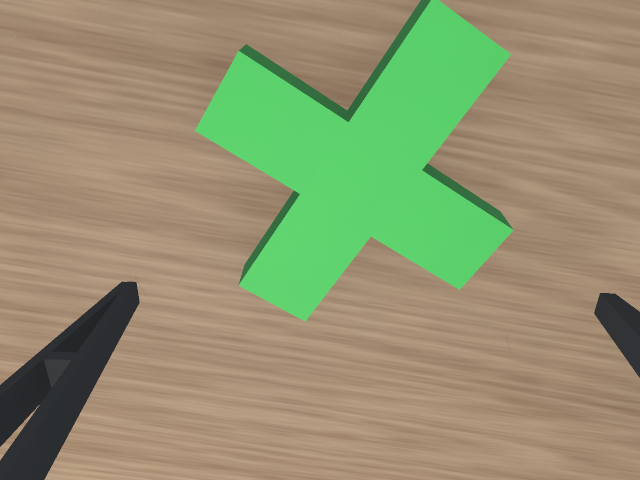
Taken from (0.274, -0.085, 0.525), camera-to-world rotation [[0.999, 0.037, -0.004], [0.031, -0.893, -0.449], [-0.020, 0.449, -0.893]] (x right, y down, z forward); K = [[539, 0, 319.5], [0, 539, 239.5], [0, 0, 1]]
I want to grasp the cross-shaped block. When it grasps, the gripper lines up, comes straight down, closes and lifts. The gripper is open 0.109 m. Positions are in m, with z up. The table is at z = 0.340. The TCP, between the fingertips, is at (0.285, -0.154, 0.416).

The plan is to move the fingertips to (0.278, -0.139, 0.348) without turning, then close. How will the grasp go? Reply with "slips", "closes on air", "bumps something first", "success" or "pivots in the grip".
success

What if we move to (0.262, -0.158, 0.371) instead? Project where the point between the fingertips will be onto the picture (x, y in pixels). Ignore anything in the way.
(287, 227)

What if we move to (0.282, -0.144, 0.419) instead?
(360, 265)

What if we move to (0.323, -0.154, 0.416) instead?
(529, 303)

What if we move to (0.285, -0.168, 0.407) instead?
(360, 323)

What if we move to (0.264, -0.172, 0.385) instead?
(288, 290)

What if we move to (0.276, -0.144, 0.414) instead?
(330, 253)

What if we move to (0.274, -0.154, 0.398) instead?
(324, 258)
